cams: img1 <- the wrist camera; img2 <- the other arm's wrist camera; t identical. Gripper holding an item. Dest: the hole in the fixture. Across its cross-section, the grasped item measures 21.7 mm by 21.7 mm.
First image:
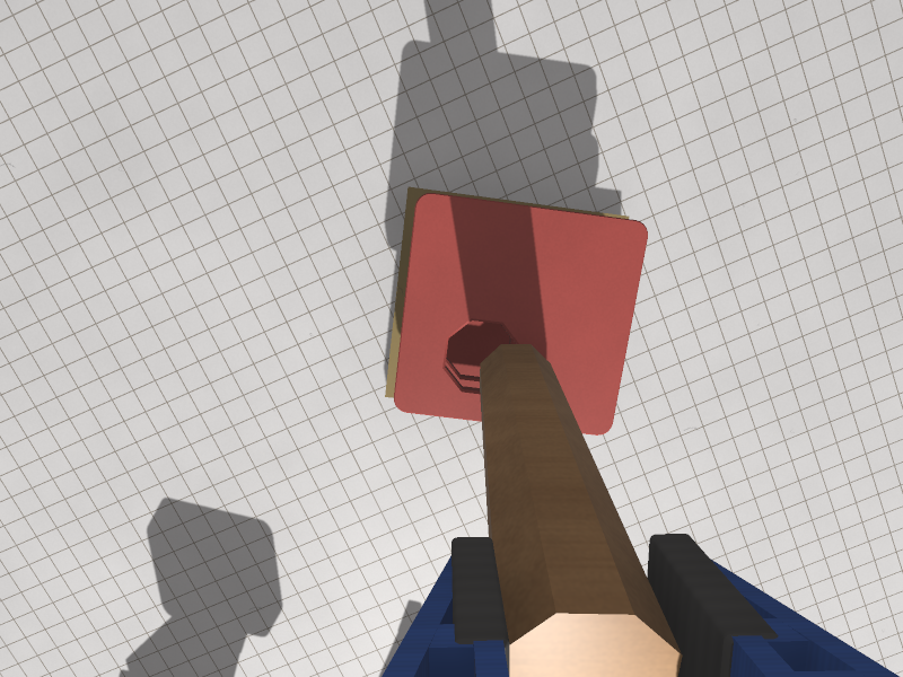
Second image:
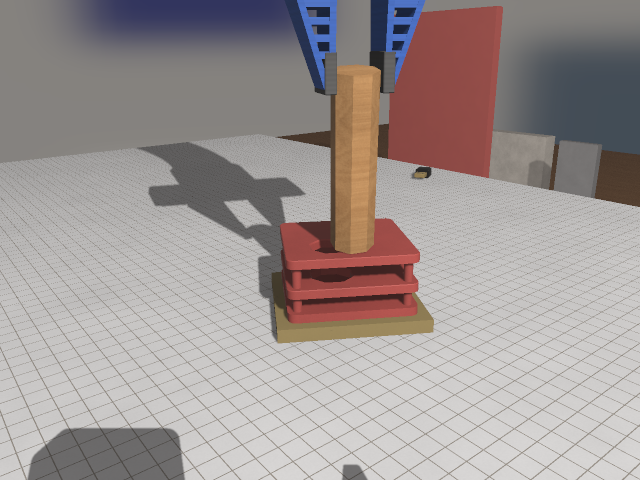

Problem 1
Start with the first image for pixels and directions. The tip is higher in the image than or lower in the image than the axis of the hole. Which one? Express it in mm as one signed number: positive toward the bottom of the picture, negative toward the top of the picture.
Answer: 5.7
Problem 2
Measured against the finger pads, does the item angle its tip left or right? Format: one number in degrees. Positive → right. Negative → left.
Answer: 2.5
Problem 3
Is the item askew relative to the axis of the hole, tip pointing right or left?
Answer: right
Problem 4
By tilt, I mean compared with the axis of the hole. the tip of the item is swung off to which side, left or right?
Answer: right
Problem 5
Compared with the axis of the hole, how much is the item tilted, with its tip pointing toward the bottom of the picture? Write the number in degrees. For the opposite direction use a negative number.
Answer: -10.3
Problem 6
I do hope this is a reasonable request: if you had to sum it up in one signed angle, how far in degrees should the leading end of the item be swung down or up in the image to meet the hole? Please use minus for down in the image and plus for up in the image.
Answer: -10.3°
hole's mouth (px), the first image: [482, 357]
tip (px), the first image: [514, 376]
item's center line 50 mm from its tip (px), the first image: [537, 473]
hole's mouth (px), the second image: [331, 245]
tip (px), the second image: [352, 243]
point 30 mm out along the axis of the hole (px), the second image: [331, 192]
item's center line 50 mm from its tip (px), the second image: [353, 156]
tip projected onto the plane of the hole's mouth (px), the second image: [352, 247]
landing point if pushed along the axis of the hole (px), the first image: [513, 375]
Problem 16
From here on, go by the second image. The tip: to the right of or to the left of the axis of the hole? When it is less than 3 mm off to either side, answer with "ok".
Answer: right
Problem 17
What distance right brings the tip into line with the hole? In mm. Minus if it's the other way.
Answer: -11.3
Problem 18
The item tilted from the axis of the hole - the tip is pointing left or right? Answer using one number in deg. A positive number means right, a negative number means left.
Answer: -0.5
